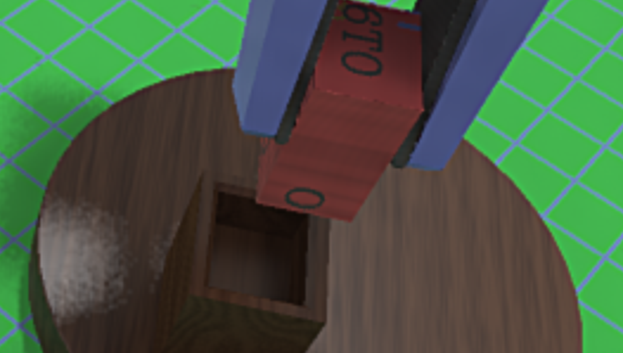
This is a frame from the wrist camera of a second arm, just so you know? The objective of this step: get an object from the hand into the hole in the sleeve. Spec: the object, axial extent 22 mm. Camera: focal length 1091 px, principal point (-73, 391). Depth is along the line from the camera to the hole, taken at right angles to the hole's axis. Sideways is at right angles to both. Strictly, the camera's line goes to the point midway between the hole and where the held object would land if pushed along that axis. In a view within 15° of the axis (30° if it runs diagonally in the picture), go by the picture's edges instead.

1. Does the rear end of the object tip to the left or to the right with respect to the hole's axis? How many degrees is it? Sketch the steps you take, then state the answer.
Bottom at (305, 165)
20 mm back along its center line: (362, 62)
If it were straight, that would be at (361, 62)
The difference has a component of 0.1 px to the right
At about 7.88 px/mm, that's 0.1 / 7.88 = 0.0 mm
Its rear end leans asin(0.0 / 20) = 0° that way
So: 0°
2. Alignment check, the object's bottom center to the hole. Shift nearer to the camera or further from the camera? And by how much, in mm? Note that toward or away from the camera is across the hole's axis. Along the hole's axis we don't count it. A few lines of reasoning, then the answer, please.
Bottom at (305, 165), hole at (262, 243)
Gap along the axis ≈ 18.0 mm
Pushed straight in, it lands at (264, 240)
Its miss has a component of 3.1 px further from the camera
Scale that way ≈ 4.78 px/mm
Offset = 3.1 / 4.78 = 0.6 mm
So: 0.6 mm nearer
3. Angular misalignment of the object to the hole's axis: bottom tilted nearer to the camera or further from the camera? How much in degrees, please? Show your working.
If it were straight, the object would be seen about 46° from end-on
It's seen about 46° from end-on
Its rear end leans 46 - 46 = 0°
So: 0°
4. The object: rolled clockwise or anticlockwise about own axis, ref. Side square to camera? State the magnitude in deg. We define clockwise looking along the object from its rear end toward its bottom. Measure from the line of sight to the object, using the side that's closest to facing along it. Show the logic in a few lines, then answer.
Across its bottom, its midline runs from (259, 155) to (352, 174)
Square to the camera, that would run from (262, 145) to (349, 185)
So it's rolled about 18° anticlockwise
So: 18° anticlockwise
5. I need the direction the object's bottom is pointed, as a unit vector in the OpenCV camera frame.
[-0.06, 0.49, 0.87]
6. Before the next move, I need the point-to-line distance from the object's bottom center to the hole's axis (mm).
0.7
